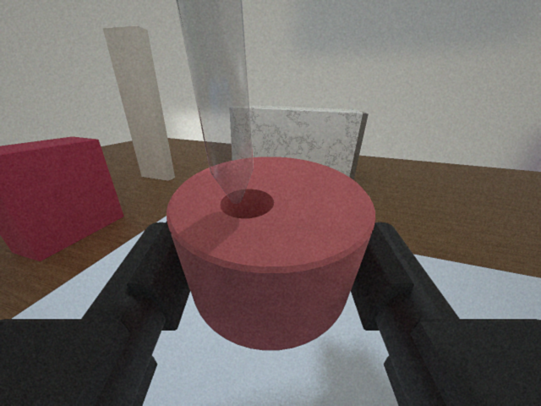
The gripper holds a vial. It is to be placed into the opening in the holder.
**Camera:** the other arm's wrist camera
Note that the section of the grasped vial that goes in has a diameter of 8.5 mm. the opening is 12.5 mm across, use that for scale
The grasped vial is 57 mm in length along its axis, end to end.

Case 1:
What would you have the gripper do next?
Shift the vial 2.3 mm right and 2.6 mm away from the camera. Then slide it straight in.

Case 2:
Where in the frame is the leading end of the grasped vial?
[236, 201]

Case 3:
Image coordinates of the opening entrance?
[247, 202]

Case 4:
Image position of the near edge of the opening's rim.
[249, 218]

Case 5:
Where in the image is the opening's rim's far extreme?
[245, 189]

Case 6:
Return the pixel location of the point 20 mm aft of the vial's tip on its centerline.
[222, 97]

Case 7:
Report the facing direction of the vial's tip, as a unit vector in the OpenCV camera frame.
[0.02, 0.83, 0.55]

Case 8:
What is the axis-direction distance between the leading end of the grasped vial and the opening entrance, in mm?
2.2

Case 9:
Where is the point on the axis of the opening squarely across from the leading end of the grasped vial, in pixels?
[246, 194]

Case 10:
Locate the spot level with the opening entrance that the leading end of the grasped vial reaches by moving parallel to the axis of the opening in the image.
[237, 209]
